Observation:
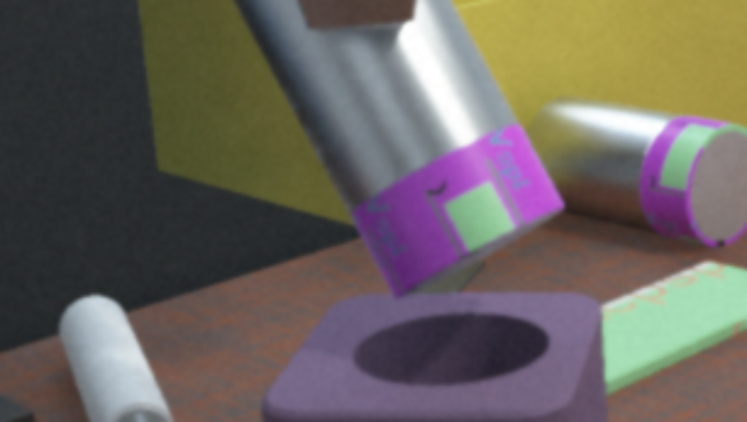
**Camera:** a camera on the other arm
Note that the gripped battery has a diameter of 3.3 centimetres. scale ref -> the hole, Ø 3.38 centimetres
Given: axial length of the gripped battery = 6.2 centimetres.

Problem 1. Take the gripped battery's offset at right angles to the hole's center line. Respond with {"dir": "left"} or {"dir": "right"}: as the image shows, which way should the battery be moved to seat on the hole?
{"dir": "left"}

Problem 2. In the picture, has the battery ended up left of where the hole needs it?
No

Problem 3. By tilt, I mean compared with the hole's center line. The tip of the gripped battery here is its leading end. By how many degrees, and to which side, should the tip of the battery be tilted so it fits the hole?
24.1° to the left

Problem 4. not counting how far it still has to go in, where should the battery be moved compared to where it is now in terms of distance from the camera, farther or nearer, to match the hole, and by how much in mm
nearer, 3.2 mm

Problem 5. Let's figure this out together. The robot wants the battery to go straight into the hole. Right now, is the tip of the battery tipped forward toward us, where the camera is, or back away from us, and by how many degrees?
Forward toward us, 21.7 degrees.
